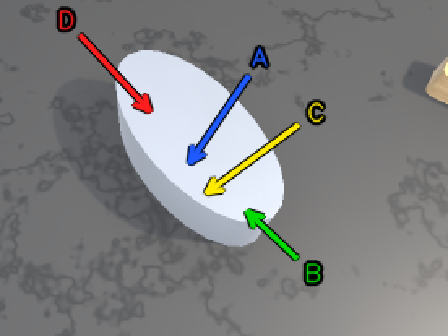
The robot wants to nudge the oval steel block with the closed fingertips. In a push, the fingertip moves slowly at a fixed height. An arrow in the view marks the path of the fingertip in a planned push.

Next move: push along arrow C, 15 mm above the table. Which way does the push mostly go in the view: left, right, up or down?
left

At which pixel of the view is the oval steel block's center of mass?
[191, 148]

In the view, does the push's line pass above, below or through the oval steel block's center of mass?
Below it

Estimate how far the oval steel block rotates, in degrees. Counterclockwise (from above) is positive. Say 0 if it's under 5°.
-35
